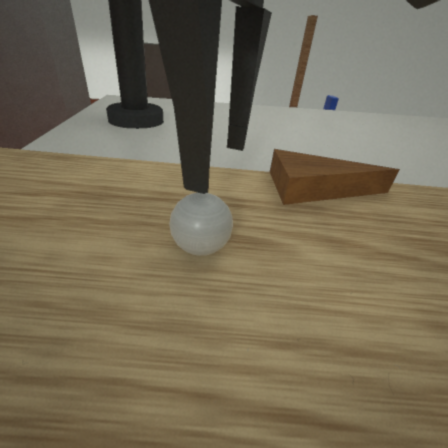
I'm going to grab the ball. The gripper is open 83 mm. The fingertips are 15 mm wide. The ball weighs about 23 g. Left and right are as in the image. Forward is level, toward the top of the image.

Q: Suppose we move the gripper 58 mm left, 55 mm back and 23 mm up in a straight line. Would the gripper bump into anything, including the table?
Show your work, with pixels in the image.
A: Path of the gripper's tip: (219, 166) to (111, 158)
Height above the table: 44 mm to 67 mm
Nothing is in the way.
Answer: No
